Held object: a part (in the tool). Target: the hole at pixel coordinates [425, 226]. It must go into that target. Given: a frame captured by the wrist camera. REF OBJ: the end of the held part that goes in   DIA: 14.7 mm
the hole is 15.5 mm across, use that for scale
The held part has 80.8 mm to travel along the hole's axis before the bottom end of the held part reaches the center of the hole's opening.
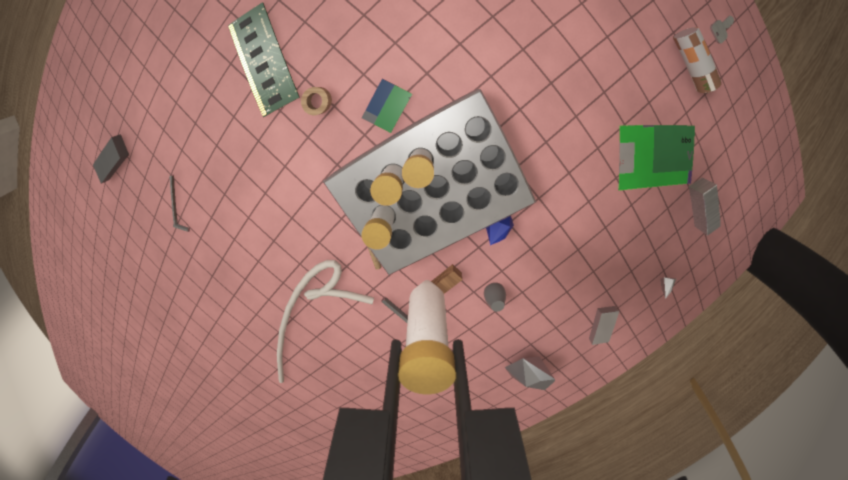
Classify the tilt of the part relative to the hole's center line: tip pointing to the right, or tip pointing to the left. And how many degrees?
Left, 1°

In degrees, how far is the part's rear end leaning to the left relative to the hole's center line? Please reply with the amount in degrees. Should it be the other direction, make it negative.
-1

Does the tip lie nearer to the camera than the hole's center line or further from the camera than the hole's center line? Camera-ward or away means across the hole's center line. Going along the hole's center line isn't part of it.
Nearer

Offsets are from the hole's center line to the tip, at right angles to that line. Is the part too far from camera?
No

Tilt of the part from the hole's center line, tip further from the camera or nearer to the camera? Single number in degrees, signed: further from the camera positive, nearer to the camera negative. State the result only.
+3

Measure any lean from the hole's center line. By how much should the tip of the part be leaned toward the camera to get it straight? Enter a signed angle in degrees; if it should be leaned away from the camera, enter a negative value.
3°

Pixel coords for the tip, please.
(427, 283)

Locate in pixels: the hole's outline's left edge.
(414, 226)

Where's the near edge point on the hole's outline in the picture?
(425, 216)

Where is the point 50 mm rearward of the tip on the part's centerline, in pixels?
(427, 360)

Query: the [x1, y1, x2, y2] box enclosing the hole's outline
[414, 216, 436, 236]

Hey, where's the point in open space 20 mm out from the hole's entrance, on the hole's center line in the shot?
(424, 239)

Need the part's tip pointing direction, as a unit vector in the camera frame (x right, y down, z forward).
[0.00, -0.39, 0.92]

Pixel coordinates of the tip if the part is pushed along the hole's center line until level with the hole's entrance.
(430, 216)

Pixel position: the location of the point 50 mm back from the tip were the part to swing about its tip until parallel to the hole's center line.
(422, 366)
